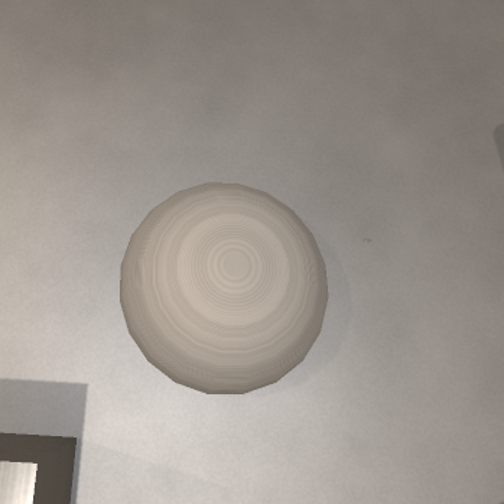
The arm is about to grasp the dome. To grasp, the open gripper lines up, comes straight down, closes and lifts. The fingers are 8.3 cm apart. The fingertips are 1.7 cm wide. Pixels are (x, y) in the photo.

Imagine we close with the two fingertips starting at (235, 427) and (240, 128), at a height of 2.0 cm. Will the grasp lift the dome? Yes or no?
No
